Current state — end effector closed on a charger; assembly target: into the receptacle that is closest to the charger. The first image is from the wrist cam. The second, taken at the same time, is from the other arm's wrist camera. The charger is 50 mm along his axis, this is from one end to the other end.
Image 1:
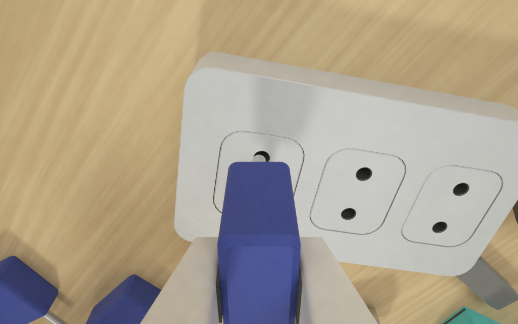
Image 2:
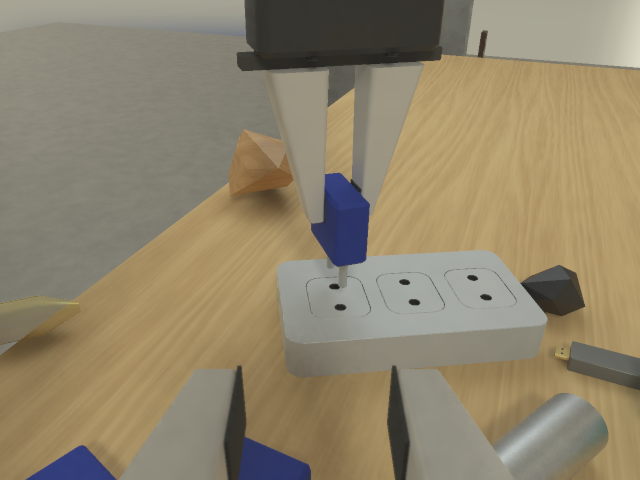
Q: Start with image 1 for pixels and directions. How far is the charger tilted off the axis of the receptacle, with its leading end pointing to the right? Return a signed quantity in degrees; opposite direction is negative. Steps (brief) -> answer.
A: Leading end at (259, 183)
50 mm back along its center line: (259, 307)
If it were straight, that would be at (259, 307)
The difference has a component of 0.0 px to the left
At about 4.48 px/mm, that's 0.0 / 4.48 = 0.0 mm
Its rear end leans asin(0.0 / 50) = 0° that way
=> 0

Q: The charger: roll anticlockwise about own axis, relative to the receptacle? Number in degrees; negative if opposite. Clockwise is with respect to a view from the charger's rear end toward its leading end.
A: 10

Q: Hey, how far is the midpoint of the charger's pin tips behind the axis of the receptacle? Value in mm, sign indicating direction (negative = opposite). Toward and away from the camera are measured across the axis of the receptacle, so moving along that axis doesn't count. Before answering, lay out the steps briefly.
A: Image 1: leading end at (259, 183), receptacle at (257, 179)
Image 2: leading end at (336, 276), receptacle at (337, 296)
Let g be the gap along the axis, d the offset away from image 1's camera, and s the offset to the right in image 1
s ≈ 0.7 mm
In image 1 it looks 1.3 mm out along the axis: 0.54 g + 0.84 d = 1.3
In image 2 it looks 10.5 mm out along the axis: 0.82 g - 0.53 d + 0.2 s = 10.5
Solving: g = 9.6 mm, d = -4.6 mm
=> -4.6
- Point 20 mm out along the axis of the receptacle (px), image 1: (256, 213)
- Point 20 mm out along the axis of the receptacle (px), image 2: (338, 263)
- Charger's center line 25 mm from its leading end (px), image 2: (337, 234)
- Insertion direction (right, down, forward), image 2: [-0.01, 0.87, 0.50]
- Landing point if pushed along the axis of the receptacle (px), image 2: (335, 291)
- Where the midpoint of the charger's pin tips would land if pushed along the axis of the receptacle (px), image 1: (259, 169)
